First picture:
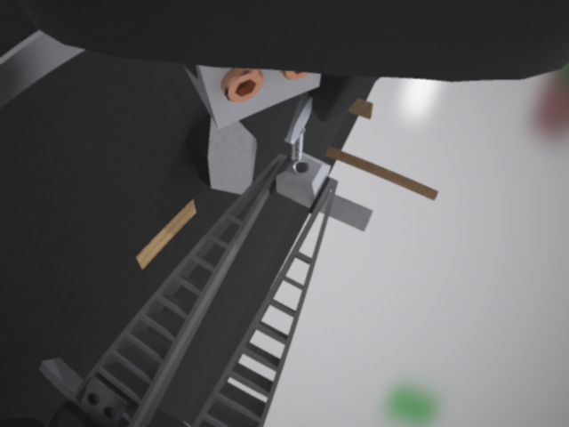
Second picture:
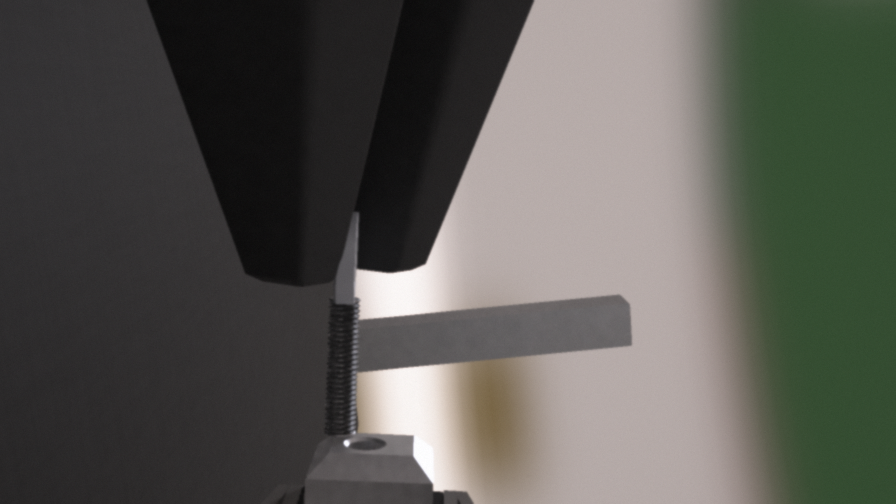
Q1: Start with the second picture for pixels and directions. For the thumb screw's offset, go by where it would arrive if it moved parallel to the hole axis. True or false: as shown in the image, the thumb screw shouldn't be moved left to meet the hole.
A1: True
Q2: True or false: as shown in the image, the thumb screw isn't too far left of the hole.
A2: False
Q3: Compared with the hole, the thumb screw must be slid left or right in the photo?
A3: Right
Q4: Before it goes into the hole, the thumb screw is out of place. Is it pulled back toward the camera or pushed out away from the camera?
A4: Pushed out
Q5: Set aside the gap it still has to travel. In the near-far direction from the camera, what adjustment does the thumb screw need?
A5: Move it nearer the camera.
